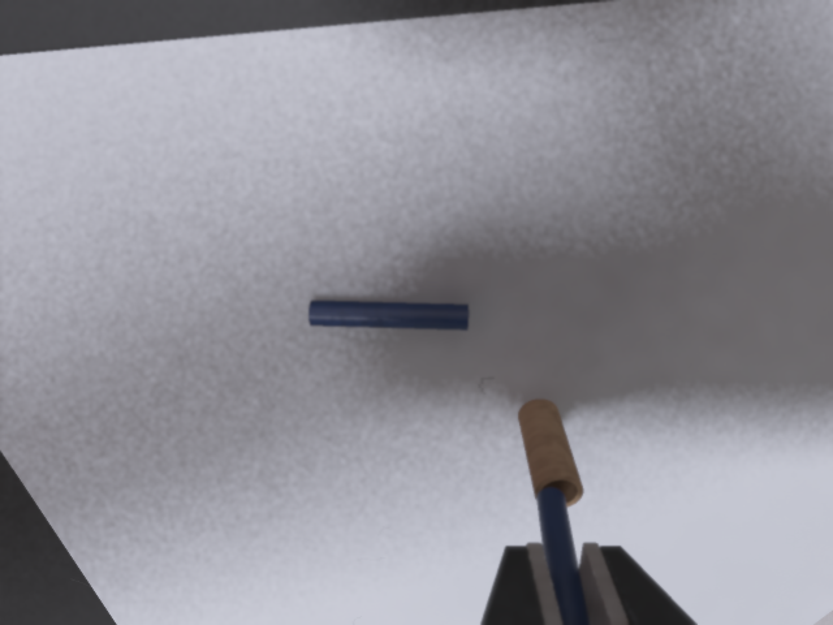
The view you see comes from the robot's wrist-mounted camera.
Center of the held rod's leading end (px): [550, 498]
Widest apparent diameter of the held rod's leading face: 29 px
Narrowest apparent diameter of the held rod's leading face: 22 px
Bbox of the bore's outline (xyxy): [540, 480, 577, 505]
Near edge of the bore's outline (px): [555, 480]
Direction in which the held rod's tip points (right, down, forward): [0.13, -0.37, 0.92]
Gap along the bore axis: 1.8 mm
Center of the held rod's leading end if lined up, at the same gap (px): [560, 500]
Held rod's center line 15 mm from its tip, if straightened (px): [568, 571]
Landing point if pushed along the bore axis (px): [548, 491]
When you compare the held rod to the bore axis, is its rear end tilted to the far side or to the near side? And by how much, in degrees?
9 degrees to the near side
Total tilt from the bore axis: 10 degrees
